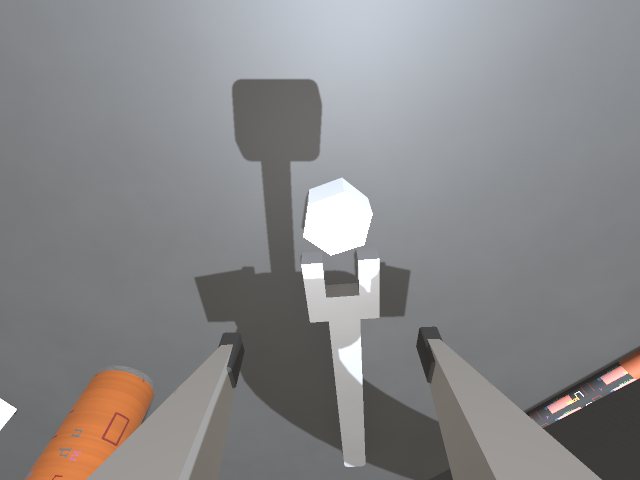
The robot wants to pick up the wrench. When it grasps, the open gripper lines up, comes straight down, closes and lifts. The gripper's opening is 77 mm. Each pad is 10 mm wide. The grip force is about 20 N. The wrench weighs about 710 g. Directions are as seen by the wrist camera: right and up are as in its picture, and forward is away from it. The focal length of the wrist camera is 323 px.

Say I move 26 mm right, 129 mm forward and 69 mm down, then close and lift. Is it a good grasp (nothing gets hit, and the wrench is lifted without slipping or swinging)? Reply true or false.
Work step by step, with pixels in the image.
Open fingertips: (310, 375) and (401, 372)
Their height above the table: 7 mm
Way in: clear.
The fingers overlap it by 6 mm from their tips.
Width at the pads: 22 mm
Once gripped, the pads press on it head-on.
Weight: about 710 g
Center of mass: (348, 374), 1 mm horizontally from the middle of where it's gripped
The pads can hold that.
Answer: true
